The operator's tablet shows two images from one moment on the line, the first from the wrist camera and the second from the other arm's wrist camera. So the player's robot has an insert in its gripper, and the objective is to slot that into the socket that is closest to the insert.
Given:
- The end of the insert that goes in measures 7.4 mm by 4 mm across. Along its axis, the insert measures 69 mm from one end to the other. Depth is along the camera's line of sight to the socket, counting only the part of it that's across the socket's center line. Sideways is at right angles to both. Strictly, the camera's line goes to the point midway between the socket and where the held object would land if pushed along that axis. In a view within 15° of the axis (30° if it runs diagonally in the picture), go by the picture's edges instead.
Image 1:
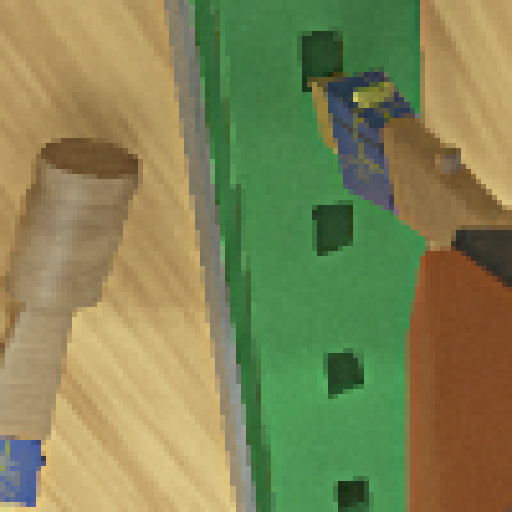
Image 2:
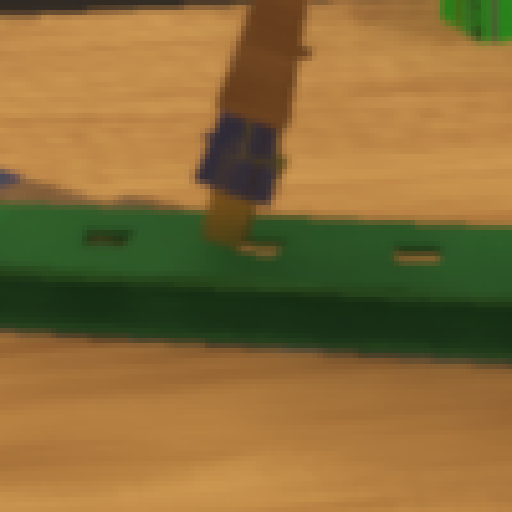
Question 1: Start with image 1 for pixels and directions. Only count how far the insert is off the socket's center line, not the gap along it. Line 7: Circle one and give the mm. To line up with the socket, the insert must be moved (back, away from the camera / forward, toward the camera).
Forward, toward the camera, 5.2 mm
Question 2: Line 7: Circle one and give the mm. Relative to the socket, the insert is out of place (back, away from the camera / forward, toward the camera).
Back, away from the camera, 5.2 mm
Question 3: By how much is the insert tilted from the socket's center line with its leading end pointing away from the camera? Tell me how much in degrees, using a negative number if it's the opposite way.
+16
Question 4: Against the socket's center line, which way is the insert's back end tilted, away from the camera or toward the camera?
Toward
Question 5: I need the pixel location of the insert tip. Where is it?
(333, 103)
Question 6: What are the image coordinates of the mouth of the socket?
(321, 58)
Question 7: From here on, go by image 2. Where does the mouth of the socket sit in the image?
(258, 244)
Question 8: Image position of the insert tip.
(222, 237)
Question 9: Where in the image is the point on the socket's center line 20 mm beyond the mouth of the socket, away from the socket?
(247, 124)
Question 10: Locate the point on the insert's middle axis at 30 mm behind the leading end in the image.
(264, 63)
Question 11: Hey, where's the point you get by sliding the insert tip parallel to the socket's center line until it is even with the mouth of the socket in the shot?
(223, 244)
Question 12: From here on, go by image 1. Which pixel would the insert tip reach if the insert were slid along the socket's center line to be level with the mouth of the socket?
(329, 97)
